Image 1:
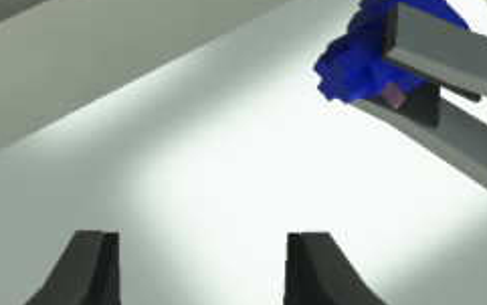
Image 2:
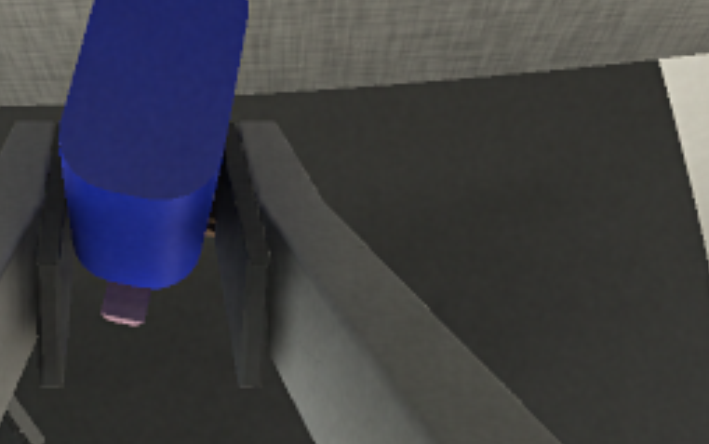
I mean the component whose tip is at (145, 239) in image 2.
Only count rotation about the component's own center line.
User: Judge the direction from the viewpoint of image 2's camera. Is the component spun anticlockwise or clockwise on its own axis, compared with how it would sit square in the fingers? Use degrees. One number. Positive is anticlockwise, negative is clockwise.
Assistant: -12.0
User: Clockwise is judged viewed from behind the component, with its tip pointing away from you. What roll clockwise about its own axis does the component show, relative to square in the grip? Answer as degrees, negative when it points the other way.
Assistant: 12.0
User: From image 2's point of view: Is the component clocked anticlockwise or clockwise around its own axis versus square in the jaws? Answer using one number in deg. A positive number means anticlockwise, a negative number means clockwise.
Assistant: -12.0
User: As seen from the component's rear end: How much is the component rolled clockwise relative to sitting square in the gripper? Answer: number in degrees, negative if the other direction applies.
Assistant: 12.0
